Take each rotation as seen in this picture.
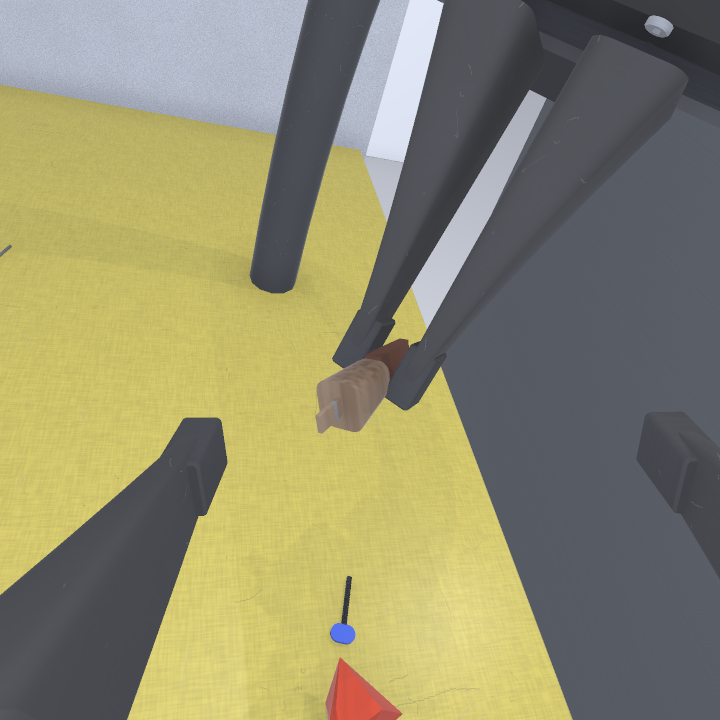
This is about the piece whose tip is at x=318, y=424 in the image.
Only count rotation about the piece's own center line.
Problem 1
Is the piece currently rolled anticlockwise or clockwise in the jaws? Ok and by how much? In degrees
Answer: 27.2° anticlockwise
